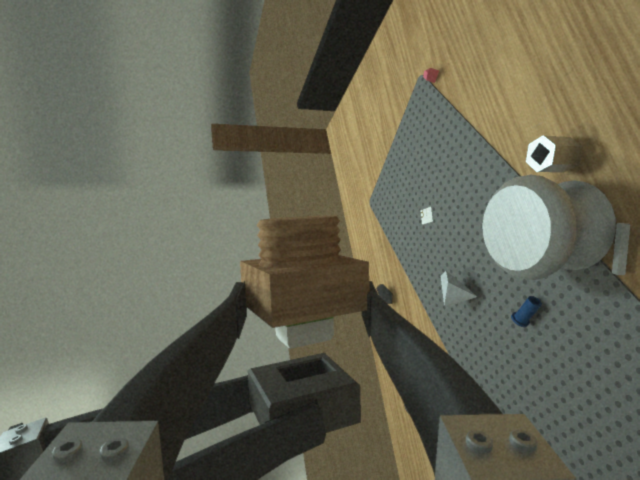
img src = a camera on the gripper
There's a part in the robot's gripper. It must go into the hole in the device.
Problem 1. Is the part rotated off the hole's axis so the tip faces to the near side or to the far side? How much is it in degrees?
near side, 2 deg
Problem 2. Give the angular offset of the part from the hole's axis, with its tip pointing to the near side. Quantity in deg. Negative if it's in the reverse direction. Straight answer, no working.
2
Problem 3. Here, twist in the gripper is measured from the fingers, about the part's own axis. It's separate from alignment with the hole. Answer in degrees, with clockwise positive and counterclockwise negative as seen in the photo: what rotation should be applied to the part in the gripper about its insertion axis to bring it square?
+24°
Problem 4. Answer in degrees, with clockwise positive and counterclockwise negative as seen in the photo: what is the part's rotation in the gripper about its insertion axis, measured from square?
-24°
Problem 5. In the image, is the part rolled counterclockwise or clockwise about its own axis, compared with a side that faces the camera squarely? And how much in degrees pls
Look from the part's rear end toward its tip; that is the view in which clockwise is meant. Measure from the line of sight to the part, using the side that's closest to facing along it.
counterclockwise, 23 deg
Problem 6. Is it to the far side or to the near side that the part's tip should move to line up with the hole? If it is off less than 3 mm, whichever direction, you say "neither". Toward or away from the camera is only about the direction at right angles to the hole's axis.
far side
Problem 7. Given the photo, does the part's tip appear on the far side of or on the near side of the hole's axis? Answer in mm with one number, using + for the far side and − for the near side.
-5.0
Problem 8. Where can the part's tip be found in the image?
x=304, y=340
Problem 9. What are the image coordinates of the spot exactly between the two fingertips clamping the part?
x=304, y=297
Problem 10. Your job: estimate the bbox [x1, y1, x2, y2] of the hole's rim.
[277, 357, 334, 381]
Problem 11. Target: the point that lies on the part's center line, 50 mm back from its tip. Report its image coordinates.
x=299, y=230
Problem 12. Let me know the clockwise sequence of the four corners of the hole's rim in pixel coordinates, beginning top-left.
x=277, y=367, x=321, y=357, x=334, y=370, x=287, y=381
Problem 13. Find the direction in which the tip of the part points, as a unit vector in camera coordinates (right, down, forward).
[0.04, 0.99, 0.10]
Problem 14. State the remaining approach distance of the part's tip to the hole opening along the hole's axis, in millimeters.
16.2 mm
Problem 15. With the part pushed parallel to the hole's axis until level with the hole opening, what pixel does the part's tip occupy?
x=306, y=373
